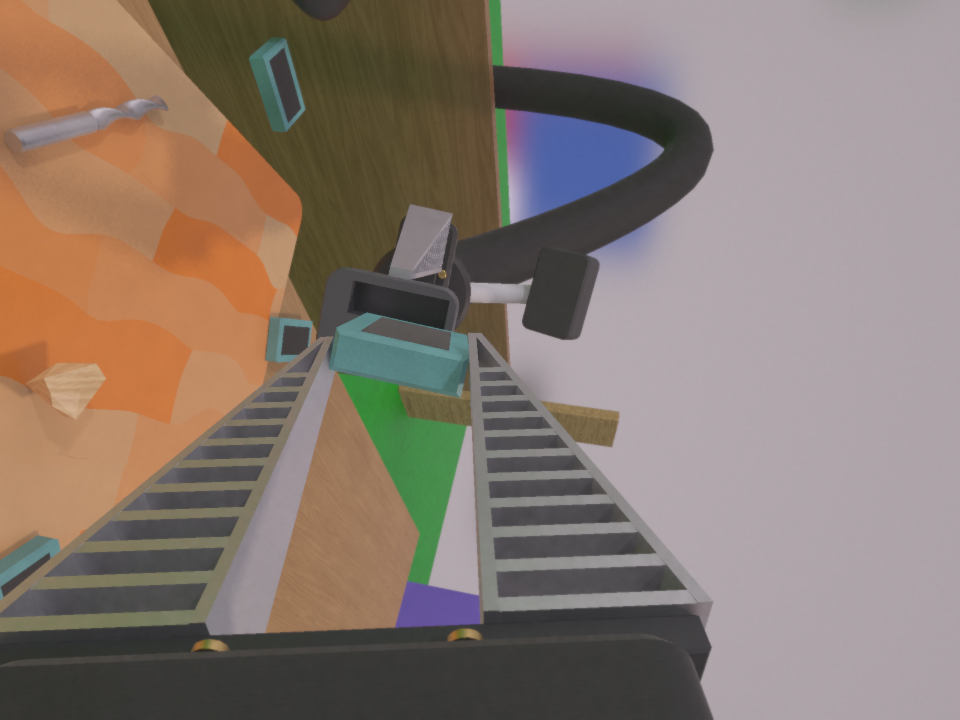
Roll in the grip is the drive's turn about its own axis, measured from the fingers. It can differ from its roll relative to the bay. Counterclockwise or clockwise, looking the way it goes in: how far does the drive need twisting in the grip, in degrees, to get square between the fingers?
counterclockwise, 14 degrees
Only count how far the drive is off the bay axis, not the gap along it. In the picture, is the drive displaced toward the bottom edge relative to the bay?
Yes
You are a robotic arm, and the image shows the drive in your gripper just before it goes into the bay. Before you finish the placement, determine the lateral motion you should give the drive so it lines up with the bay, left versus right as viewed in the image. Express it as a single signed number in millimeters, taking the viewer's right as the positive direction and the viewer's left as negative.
-7.3 mm
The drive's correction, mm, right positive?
-7.3 mm
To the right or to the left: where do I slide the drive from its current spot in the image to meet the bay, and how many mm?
To the left, 7.3 mm
